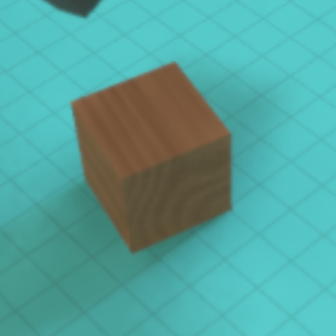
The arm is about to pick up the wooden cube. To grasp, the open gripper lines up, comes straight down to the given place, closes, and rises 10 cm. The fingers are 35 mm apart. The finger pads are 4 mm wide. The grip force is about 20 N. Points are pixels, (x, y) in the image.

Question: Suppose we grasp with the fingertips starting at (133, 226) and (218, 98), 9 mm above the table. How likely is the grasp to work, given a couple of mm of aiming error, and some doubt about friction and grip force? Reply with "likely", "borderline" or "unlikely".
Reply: borderline
